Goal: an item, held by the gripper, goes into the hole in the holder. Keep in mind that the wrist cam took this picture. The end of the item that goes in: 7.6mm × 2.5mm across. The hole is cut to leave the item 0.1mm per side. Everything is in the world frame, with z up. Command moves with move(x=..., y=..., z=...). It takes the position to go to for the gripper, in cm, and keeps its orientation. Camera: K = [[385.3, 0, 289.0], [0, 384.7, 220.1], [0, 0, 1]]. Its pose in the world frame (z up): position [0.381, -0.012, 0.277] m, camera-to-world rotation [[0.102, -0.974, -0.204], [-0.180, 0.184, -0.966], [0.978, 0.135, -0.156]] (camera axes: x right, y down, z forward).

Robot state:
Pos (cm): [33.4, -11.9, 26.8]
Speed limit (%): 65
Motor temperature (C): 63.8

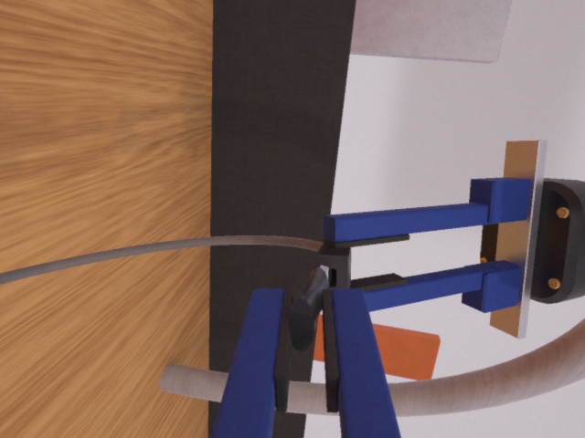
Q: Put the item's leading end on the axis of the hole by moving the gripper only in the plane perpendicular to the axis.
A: move(x=33.1, y=-11.9, z=27.0)
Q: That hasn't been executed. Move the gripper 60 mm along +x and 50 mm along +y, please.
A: move(x=39.4, y=-6.9, z=26.8)
